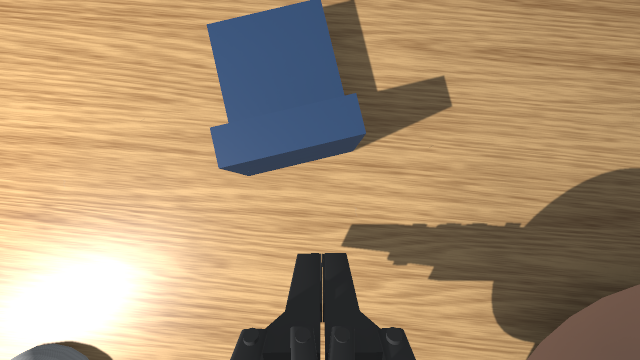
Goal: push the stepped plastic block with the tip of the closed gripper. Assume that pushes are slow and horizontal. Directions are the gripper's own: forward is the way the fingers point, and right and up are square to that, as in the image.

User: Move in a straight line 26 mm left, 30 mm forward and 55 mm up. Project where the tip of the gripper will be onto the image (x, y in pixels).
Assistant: [261, 120]

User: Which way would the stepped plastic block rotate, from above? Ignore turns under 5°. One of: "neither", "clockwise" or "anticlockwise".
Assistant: clockwise

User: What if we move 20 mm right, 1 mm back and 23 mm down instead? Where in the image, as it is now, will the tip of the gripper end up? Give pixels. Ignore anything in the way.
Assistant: [364, 303]
